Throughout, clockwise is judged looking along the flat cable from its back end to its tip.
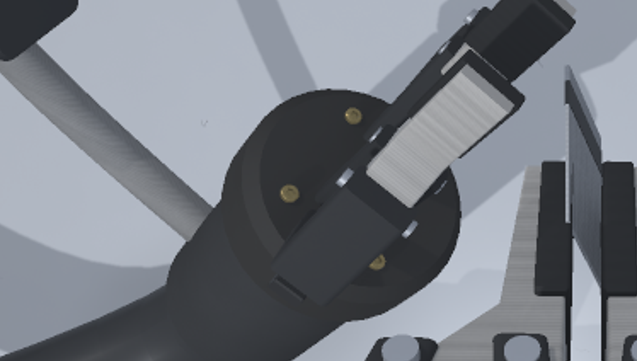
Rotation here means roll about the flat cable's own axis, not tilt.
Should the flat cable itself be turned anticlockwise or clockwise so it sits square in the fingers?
Clockwise
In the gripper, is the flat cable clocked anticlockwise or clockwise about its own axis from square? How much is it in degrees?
Anticlockwise, 18.5°
